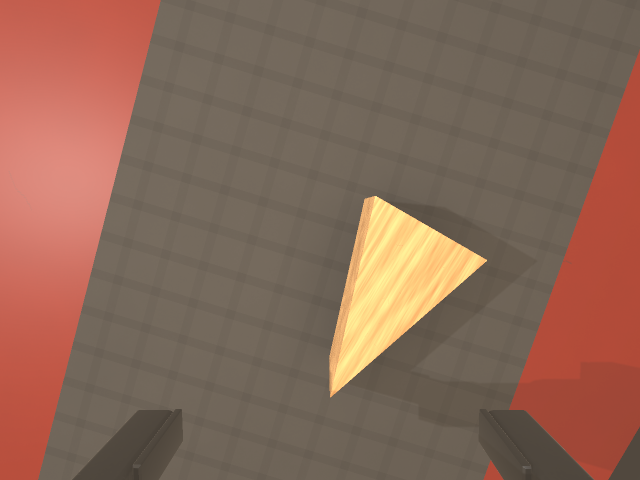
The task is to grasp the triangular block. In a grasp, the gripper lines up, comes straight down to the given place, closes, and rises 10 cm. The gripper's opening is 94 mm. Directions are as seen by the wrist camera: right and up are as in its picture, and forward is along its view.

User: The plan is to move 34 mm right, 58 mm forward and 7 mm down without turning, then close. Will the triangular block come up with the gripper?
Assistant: Yes

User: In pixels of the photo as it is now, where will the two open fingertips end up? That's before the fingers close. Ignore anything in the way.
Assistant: (299, 379) and (499, 379)

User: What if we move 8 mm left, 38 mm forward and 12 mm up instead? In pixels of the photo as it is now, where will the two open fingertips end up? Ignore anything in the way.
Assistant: (197, 351) and (421, 350)

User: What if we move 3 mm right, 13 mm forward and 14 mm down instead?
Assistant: (204, 446) and (470, 447)
